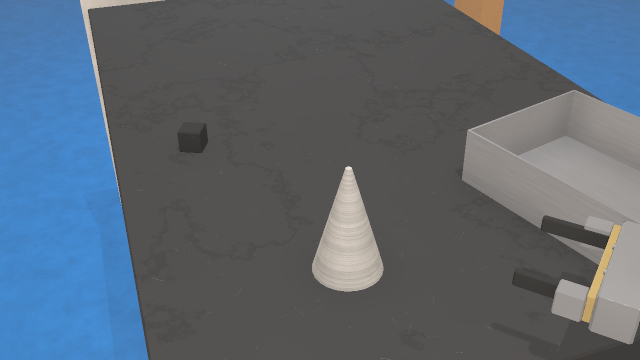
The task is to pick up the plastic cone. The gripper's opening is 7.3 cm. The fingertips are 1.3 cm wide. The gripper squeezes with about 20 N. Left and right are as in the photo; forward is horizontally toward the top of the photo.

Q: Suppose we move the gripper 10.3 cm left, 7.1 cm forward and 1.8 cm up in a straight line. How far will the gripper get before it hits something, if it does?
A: All the way
